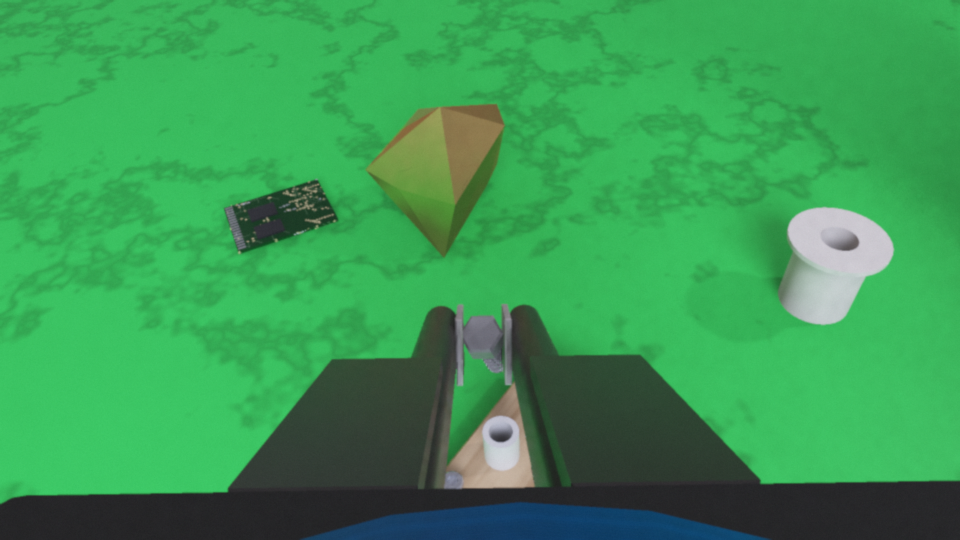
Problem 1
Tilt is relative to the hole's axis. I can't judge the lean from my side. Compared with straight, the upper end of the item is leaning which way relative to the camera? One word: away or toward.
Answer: toward

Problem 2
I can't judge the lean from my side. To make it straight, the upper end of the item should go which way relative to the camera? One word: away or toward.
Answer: away

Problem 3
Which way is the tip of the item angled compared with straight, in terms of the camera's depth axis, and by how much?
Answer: Away from the camera, 19°

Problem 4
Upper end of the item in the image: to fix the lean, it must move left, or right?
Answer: right

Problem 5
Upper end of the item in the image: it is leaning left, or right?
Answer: left
